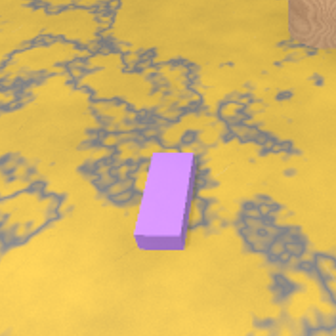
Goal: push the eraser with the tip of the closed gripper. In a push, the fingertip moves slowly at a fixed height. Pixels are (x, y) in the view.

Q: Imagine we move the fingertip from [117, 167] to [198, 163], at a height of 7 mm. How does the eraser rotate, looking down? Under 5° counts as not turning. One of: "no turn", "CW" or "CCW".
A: CW
